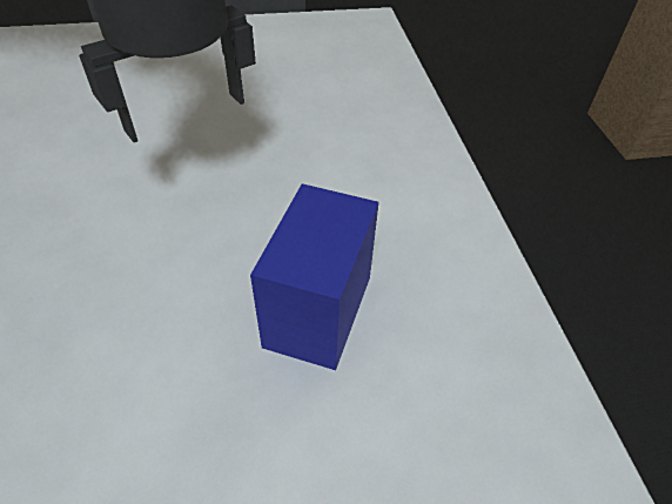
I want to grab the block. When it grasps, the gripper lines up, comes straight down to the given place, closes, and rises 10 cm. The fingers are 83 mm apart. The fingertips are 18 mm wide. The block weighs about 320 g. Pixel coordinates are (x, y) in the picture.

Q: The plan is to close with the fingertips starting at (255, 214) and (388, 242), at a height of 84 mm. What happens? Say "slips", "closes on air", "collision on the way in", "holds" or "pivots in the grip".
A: closes on air
